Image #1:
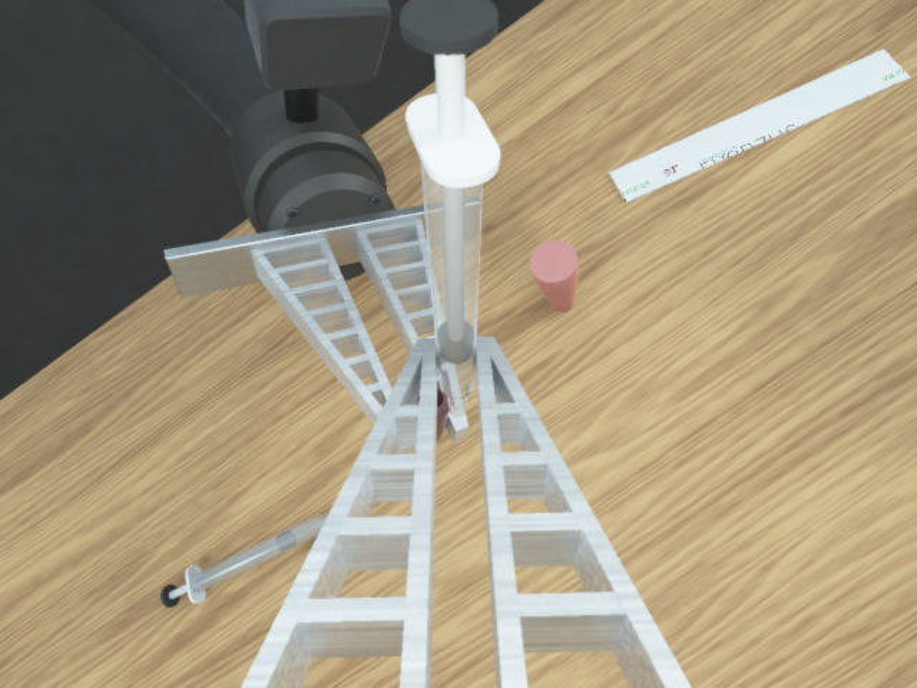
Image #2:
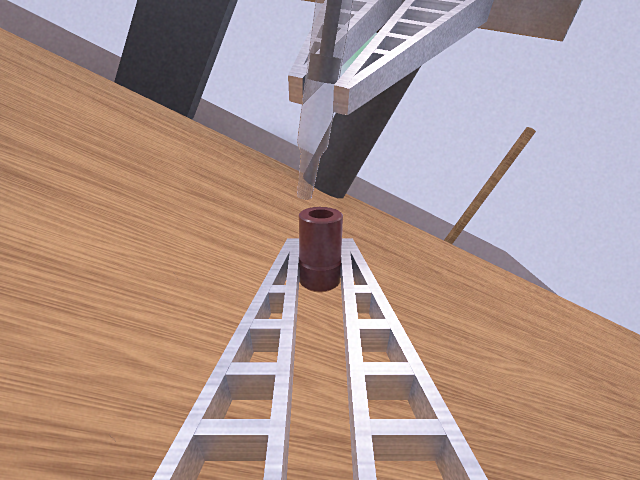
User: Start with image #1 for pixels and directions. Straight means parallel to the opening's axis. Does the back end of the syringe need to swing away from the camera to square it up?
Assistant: Yes
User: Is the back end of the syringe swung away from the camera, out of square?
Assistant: No
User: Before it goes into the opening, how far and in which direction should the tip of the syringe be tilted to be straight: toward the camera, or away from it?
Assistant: 2° toward the camera
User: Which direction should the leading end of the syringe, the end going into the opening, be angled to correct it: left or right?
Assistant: left
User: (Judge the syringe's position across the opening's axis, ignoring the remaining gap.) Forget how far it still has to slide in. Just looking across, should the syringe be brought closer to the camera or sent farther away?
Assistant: farther away
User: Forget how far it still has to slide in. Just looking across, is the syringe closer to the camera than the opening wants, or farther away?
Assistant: closer
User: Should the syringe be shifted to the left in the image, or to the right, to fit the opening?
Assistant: It should be shifted to the left.
